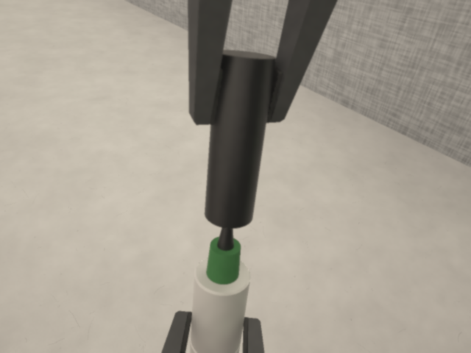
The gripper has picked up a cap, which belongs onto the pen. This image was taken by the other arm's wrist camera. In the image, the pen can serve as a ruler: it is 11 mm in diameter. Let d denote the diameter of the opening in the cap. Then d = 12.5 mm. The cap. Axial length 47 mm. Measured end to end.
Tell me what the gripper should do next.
It's lined up and straight, so guide it straight on.
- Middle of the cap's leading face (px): (228, 215)
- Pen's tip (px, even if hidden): (227, 225)
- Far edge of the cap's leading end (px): (230, 202)
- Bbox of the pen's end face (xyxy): [222, 222, 232, 229]
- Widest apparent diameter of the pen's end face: 11 px
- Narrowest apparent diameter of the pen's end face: 6 px
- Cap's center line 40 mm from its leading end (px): (242, 81)
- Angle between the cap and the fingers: 12°
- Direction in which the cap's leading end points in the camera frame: [-0.10, 0.90, 0.42]
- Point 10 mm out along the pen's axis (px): (230, 197)
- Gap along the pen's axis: 0.40 cm
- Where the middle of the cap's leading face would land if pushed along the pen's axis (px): (227, 225)
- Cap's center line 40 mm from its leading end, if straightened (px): (242, 81)
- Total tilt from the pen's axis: 0°
